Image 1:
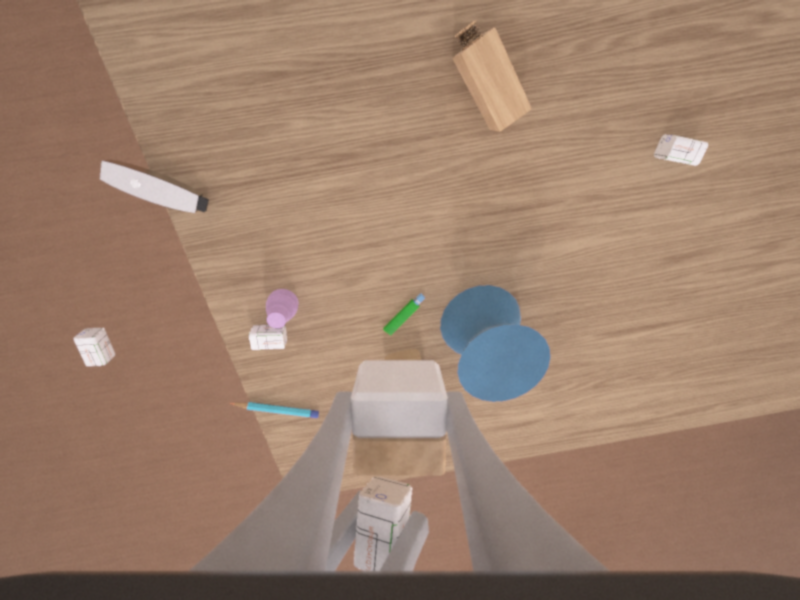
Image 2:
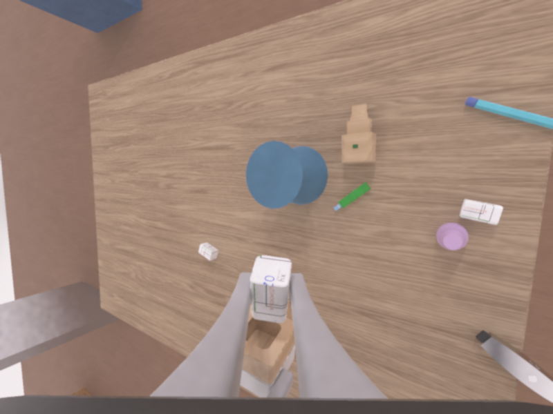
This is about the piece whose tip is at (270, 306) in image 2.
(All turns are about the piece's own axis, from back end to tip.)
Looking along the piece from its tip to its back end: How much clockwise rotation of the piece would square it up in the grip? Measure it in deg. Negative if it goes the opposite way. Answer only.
9

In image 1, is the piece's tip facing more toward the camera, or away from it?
toward

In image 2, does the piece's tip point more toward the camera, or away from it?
away

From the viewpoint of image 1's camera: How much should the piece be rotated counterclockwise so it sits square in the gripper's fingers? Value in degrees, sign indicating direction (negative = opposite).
-9
